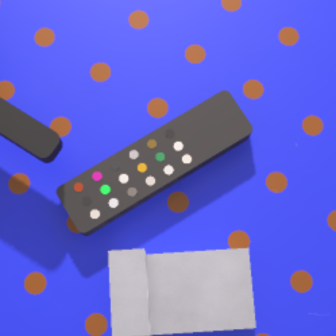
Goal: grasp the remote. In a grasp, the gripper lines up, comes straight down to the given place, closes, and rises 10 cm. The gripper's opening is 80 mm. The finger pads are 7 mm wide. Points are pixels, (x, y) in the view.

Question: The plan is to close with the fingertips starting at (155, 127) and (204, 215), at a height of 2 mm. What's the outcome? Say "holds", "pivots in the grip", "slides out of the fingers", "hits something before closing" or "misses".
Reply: holds
